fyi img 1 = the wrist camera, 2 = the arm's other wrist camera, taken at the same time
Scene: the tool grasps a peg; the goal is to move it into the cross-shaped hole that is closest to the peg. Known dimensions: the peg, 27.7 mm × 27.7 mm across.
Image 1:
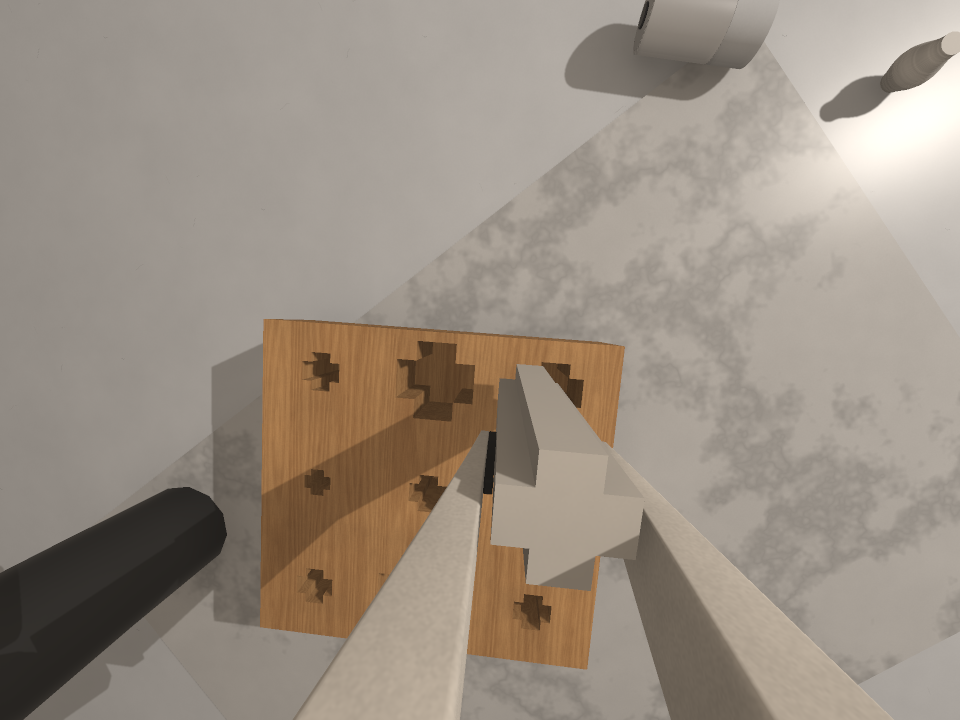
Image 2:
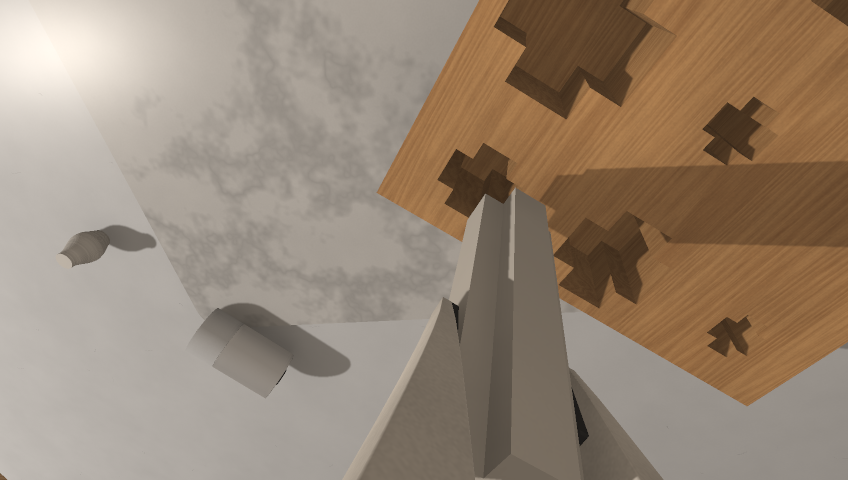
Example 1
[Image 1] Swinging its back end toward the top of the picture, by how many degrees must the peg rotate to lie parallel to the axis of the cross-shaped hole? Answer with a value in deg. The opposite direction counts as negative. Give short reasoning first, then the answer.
Leading end at [527, 393]
50 mm back along its center line: [536, 425]
If it were straight, that would be at [536, 420]
The difference has a component of 5.5 px toward the bottom of the picture
At about 2.81 px/mm, that's 5.5 / 2.81 = 2.0 mm
Its back end leans asin(2.0 / 50) = 2° that way, so its leading end points toward the top of the picture
So: 2
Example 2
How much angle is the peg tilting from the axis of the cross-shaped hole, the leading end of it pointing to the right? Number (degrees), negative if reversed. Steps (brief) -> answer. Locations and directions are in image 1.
Leading end at [527, 393]
50 mm back along its center line: [536, 425]
If it were straight, that would be at [536, 420]
The difference has a component of 0.6 px to the right
At about 2.9 px/mm, that's 0.6 / 2.9 = 0.2 mm
Its back end leans asin(0.2 / 50) = 0° that way
So: 0
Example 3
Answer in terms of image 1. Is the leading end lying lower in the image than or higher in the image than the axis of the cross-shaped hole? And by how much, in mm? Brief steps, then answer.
Leading end at [527, 393], cross-shaped hole at [553, 391]
Gap along the axis ≈ 17.7 mm
Pushed straight in, it lands at [525, 387]
Its miss has a component of 4.2 px toward the top of the picture
Scale that way ≈ 1.86 px/mm
Offset = 4.2 / 1.86 = 2.3 mm
So: 2.3 mm higher
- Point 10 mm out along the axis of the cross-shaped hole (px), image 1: [556, 395]
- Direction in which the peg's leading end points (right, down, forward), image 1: [0.06, -0.14, 0.99]
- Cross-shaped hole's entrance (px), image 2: [479, 184]
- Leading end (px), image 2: [508, 226]
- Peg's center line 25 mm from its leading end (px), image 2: [506, 259]
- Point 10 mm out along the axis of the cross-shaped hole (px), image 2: [477, 194]
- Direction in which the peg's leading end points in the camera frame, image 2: [0.18, -0.46, 0.87]
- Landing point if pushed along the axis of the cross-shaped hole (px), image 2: [510, 205]
